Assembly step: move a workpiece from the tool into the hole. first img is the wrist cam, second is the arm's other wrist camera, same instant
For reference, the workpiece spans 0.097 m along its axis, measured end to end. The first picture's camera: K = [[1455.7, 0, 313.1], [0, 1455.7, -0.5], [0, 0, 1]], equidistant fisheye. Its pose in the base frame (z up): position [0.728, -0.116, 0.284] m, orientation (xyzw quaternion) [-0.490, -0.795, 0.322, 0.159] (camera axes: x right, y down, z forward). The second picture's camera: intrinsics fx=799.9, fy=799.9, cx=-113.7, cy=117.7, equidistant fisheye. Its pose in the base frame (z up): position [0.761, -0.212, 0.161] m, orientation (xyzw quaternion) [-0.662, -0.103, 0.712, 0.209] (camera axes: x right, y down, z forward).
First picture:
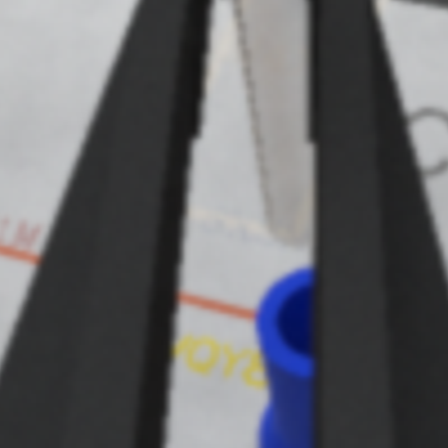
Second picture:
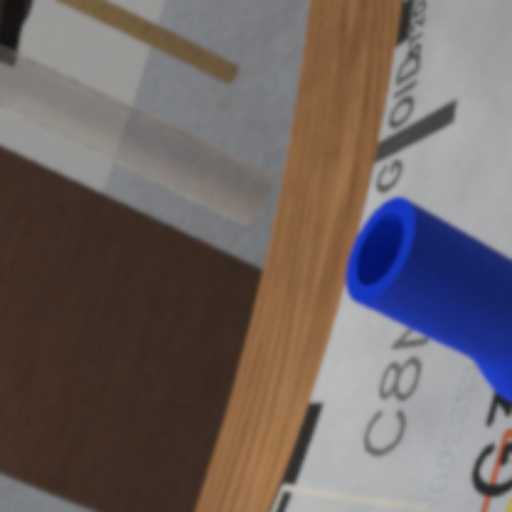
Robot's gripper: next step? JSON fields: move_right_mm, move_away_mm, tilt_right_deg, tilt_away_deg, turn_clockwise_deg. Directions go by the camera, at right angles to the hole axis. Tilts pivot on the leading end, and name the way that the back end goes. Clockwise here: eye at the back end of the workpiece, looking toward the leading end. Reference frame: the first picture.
{"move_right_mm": 1.2, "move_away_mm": -1.5, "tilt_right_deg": 0, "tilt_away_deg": 0, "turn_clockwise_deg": 0}
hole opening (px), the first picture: (320, 319)
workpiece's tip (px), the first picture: (299, 219)
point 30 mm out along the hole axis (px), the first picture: (308, 215)
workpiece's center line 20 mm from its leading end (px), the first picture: (289, 136)
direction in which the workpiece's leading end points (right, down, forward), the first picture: [0.06, 0.67, 0.74]
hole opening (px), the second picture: (379, 249)
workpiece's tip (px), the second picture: (256, 199)
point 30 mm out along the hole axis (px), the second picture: (245, 181)
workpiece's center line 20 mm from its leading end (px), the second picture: (156, 150)
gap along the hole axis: 27 mm
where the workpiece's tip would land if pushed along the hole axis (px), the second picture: (374, 259)
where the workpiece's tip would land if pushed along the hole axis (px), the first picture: (311, 312)

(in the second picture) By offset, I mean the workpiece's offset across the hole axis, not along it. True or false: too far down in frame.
True

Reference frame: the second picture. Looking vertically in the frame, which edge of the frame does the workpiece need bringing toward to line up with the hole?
The top edge
